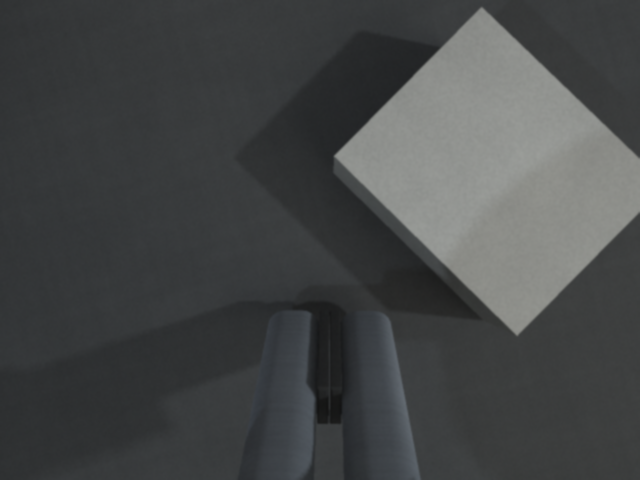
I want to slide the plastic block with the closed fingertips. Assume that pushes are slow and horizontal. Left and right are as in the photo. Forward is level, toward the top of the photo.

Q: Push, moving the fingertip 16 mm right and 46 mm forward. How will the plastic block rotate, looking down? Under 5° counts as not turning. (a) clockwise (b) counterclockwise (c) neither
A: a
